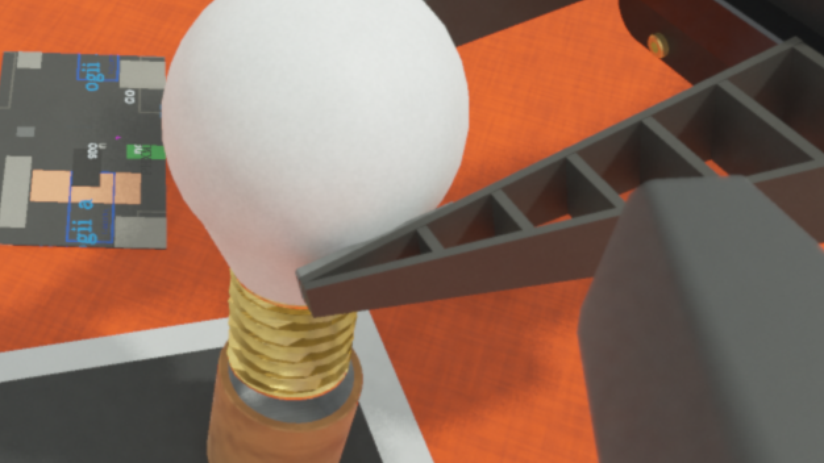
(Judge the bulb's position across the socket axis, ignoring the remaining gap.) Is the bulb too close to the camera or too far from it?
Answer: Too close

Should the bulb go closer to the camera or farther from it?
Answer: Farther

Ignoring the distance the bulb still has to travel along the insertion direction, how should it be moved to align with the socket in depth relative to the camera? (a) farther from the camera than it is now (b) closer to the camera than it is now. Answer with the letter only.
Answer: a

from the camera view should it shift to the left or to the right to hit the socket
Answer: to the right

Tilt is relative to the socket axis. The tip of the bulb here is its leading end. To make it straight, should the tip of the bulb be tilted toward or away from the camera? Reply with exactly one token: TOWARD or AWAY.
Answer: AWAY

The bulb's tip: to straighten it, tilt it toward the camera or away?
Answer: Away, by 9.5°.

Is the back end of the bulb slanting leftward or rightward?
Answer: It slants leftward.

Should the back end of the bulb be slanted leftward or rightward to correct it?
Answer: It should be slanted rightward.
